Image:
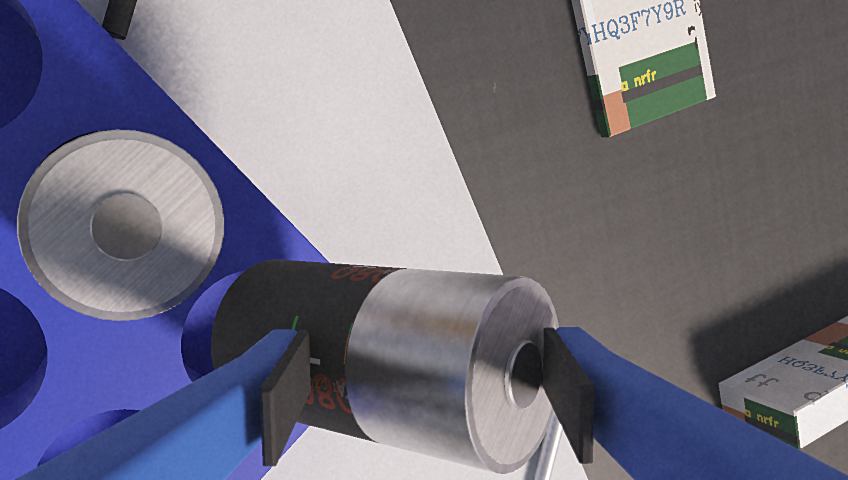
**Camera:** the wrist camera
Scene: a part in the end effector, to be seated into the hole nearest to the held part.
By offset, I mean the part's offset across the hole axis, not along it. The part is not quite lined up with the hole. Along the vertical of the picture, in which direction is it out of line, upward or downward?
Upward
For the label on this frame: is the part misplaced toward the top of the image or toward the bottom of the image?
Top
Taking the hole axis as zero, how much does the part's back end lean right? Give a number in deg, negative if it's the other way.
+28
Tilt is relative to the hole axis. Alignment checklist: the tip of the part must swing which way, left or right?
right
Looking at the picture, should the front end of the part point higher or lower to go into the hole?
higher
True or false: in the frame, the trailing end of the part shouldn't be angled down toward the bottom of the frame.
False
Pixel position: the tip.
(272, 334)
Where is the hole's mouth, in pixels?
(256, 340)
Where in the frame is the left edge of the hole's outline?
(181, 348)
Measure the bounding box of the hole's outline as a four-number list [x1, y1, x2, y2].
[181, 269, 325, 410]
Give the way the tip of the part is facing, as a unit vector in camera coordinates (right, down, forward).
[-0.81, -0.03, 0.59]
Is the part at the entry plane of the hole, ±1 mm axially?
No
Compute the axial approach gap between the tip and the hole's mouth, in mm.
15.9 mm
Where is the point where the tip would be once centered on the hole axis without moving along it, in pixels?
(272, 357)
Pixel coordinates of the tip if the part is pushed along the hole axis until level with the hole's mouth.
(255, 319)
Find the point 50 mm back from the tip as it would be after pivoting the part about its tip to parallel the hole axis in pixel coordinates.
(350, 408)
